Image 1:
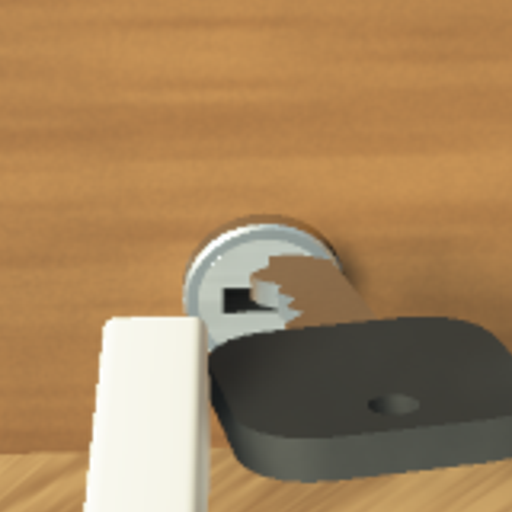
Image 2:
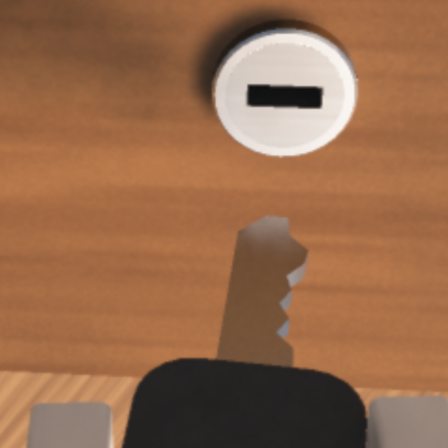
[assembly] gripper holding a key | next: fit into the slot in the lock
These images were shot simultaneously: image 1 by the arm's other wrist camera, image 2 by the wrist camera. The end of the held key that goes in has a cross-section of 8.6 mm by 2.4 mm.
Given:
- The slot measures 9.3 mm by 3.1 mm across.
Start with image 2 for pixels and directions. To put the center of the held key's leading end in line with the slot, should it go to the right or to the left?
Right
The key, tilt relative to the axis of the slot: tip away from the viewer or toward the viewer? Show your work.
If it were straight, the key would be seen about 34° from end-on
It's seen about 44° from end-on
Its rear end leans 44 - 34 = 10° away from the viewer, so its tip points toward the viewer
Answer: Toward
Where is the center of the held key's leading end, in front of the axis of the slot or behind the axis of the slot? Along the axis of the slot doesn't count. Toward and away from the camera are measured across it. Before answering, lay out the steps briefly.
Image 2: tip at (276, 224), slot at (284, 96)
Image 1: tip at (282, 266), slot at (265, 299)
Let g be the gap along the axis, d the offset away from image 2's camera, and s the offset to the right in image 2
s ≈ -1.7 mm
In image 2 it looks 15.1 mm out along the axis: 0.48 g + 0.88 d + 0.01 s = 15.1
In image 1 it looks -2.9 mm out along the axis: 0.48 g - 0.87 d - 0.05 s = -2.9
Solving: g = 12.5 mm, d = 10.3 mm
Answer: Behind
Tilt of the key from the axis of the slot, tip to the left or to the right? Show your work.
Tip at (276, 224)
30 mm back along its center line: (247, 423)
If it were straight, that would be at (283, 388)
The difference has a component of 37.8 px to the left
At about 9.74 px/mm, that's 37.8 / 9.74 = 3.9 mm
Its rear end leans asin(3.9 / 30) = 7° that way, so its tip points to the right
Answer: Right
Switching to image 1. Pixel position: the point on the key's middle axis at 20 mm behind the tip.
(327, 330)
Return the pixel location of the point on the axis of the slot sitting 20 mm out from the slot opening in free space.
(281, 397)
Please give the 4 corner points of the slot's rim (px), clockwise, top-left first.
(222, 287), (307, 285), (307, 311), (222, 313)
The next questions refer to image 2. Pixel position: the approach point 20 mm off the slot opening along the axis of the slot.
(289, 183)
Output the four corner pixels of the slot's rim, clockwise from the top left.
(247, 83), (323, 86), (321, 109), (246, 106)
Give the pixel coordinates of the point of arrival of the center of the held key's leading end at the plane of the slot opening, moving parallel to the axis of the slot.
(274, 169)
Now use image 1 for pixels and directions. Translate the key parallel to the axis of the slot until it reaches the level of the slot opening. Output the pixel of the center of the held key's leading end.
(271, 212)
